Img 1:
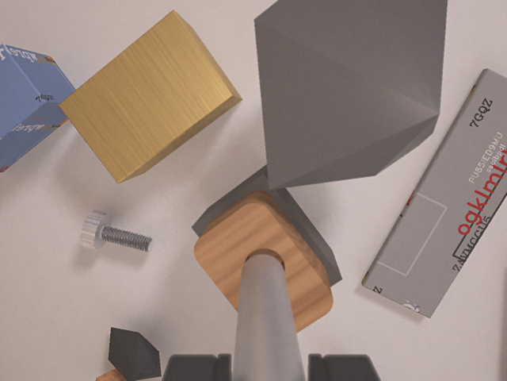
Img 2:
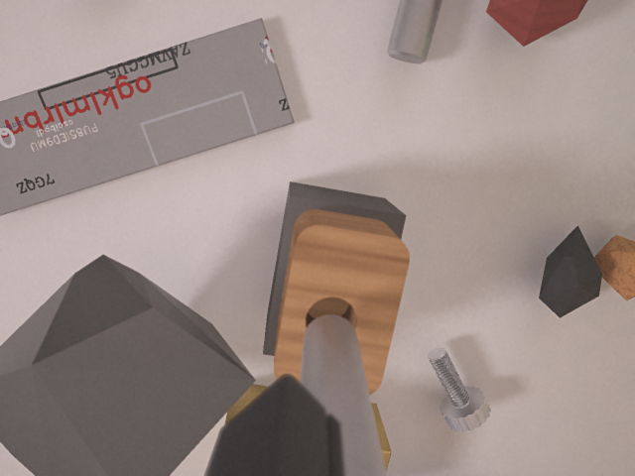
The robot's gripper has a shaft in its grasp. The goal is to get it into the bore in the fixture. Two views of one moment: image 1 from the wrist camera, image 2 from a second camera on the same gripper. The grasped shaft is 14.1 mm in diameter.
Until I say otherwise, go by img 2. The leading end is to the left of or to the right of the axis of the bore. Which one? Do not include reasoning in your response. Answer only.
Left
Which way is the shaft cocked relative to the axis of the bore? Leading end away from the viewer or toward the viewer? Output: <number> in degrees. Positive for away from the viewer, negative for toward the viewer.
3.7
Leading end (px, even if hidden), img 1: [262, 273]
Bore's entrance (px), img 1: [264, 268]
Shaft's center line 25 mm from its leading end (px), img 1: [264, 309]
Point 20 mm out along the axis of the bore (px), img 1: [260, 292]
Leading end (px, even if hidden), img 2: [330, 339]
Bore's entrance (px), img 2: [331, 321]
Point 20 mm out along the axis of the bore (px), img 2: [338, 354]
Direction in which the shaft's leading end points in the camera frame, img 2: [0.00, -0.18, 0.98]
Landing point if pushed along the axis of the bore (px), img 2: [327, 325]
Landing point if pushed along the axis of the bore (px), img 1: [264, 263]
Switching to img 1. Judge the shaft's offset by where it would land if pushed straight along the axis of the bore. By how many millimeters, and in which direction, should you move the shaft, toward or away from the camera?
1.5 mm away from the camera
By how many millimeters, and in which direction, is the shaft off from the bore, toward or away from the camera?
1.5 mm toward the camera
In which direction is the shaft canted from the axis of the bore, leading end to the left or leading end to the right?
Left
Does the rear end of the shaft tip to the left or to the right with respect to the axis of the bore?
Right
